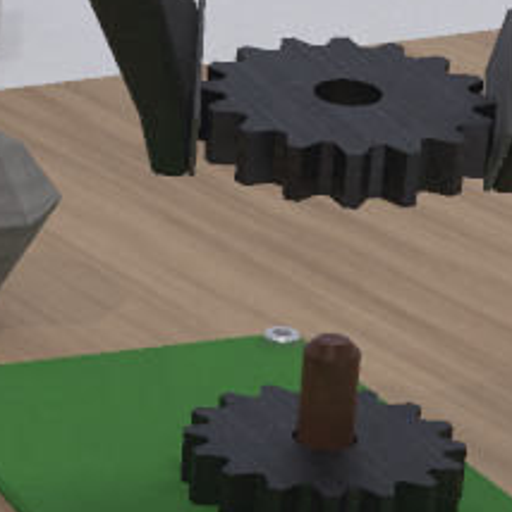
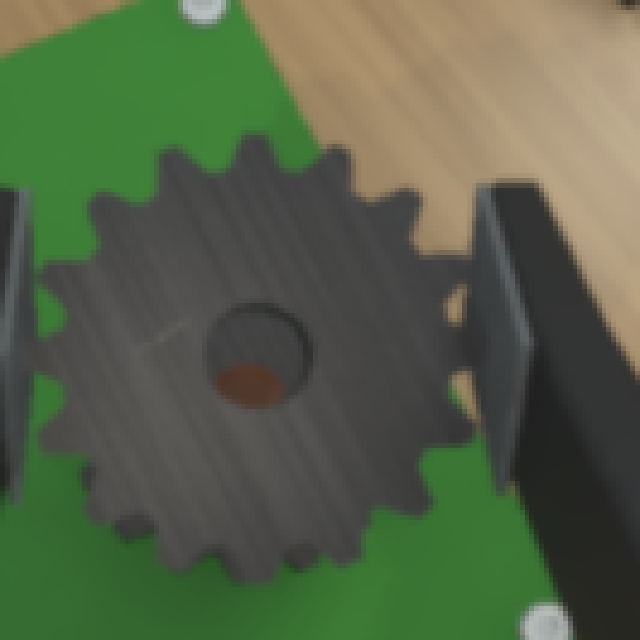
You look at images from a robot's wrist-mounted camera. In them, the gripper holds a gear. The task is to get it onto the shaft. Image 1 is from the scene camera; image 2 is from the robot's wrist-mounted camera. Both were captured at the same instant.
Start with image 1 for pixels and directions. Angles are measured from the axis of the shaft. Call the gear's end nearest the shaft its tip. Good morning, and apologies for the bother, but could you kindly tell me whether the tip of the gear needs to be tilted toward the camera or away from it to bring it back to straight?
Toward
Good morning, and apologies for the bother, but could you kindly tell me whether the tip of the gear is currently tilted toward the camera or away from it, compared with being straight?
Away
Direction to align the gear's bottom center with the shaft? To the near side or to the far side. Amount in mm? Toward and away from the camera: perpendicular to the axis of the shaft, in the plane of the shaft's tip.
1 mm to the far side
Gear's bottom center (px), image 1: (343, 144)
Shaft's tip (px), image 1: (333, 339)
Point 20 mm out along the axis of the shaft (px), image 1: (344, 211)
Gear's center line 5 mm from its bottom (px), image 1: (346, 113)
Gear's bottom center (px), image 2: (253, 360)
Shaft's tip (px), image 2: (247, 396)
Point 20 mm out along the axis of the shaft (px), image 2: (257, 367)
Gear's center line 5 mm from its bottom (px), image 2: (255, 358)
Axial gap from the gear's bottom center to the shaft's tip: 31 mm
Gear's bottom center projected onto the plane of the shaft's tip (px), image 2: (238, 406)
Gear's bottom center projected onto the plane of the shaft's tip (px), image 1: (326, 341)
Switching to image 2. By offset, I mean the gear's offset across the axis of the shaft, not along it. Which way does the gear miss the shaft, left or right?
left
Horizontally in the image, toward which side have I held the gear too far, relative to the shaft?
The left.
